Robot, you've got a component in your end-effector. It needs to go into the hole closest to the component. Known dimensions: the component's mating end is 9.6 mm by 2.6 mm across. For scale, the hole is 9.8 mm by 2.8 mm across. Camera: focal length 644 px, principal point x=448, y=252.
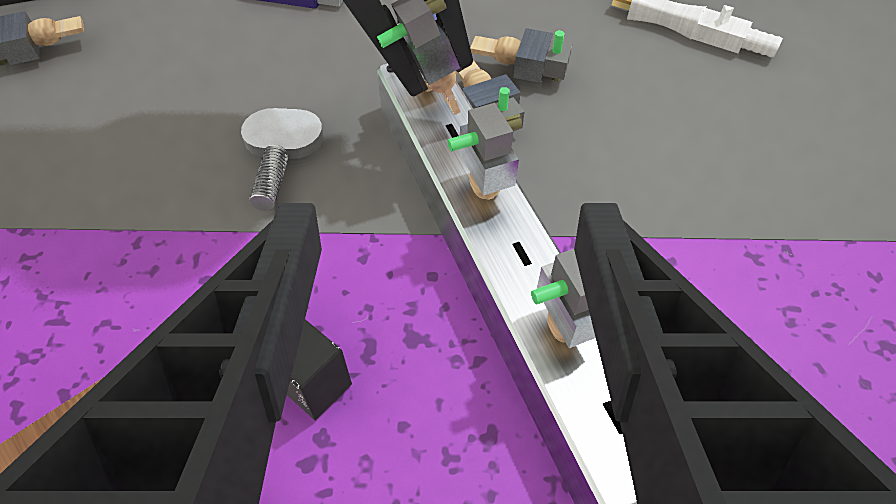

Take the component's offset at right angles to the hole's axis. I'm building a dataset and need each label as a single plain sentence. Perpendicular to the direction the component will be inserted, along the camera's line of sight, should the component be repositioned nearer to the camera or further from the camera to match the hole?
It should be repositioned nearer to the camera.
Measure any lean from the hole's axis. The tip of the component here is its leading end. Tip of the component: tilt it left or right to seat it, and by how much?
Left by 18°
